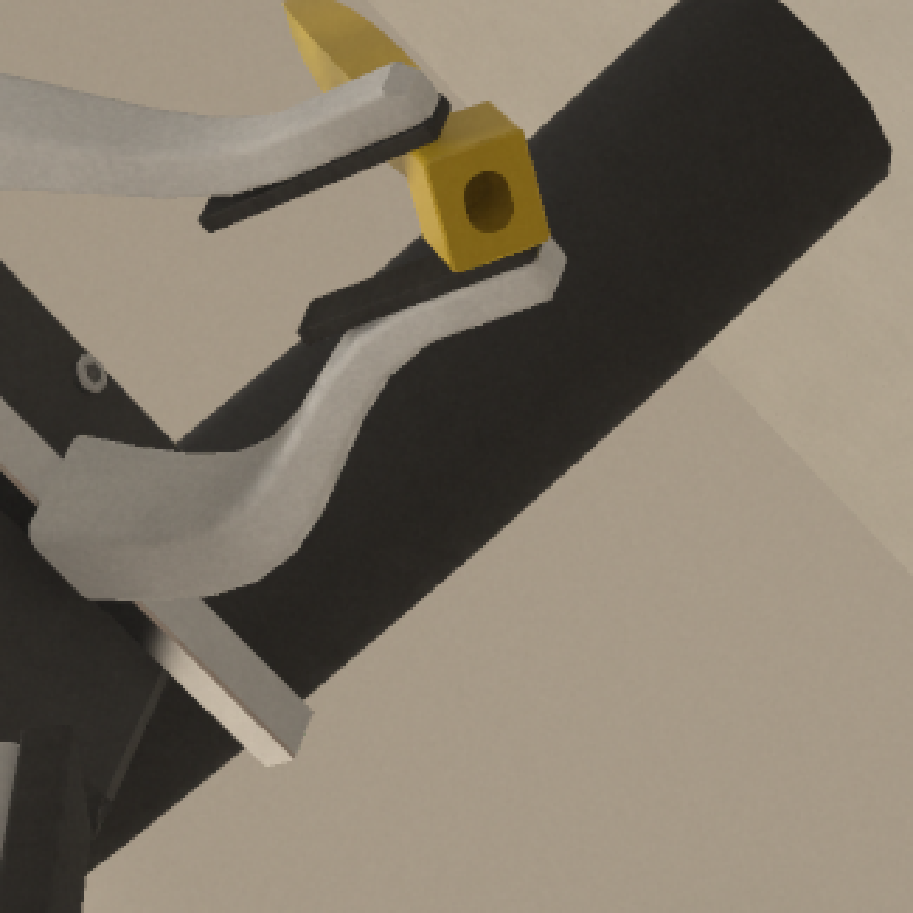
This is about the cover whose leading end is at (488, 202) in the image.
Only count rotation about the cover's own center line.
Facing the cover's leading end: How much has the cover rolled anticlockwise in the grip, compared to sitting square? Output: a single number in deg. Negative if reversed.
-22
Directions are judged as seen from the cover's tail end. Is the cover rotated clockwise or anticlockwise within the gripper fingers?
Anticlockwise
